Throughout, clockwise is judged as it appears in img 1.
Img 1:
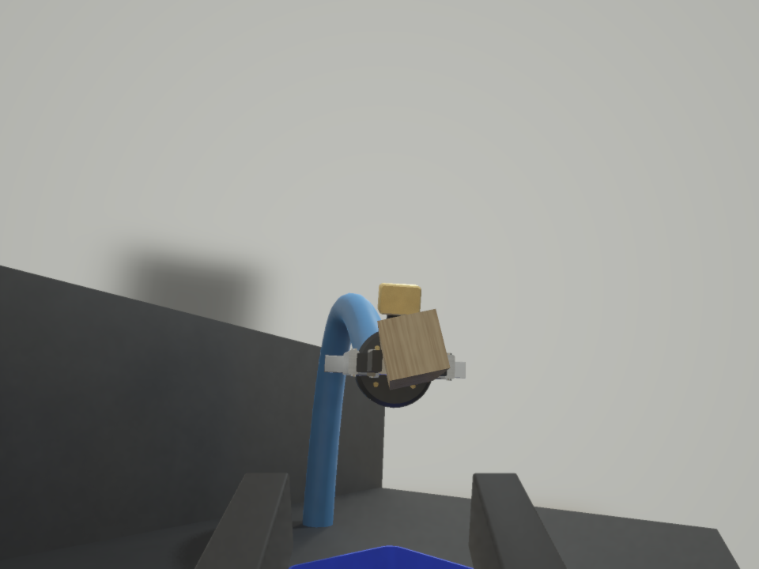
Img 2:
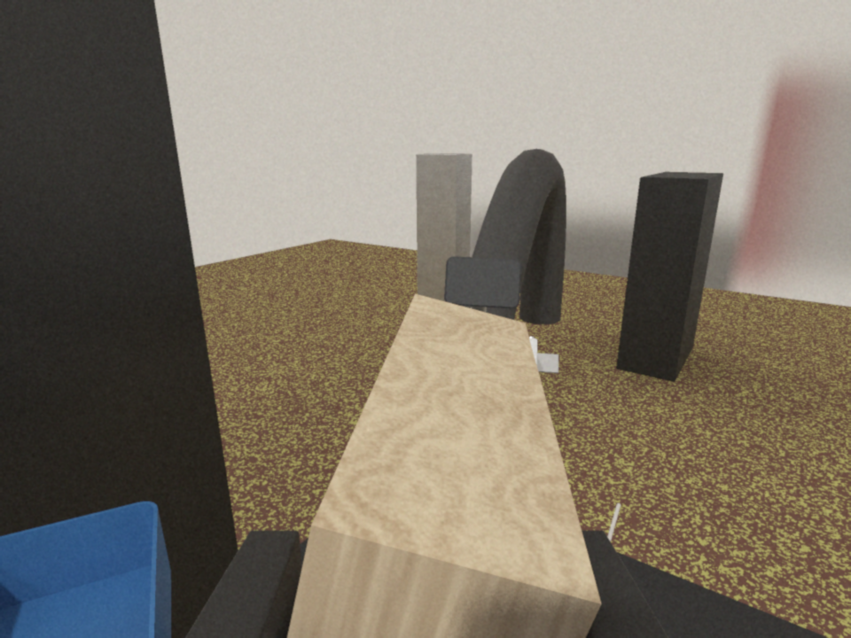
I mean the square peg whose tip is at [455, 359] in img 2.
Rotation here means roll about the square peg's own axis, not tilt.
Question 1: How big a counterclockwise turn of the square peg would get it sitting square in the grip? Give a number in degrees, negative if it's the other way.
-14
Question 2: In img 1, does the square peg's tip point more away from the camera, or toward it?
Toward
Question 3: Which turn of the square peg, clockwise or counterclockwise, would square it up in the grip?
Clockwise
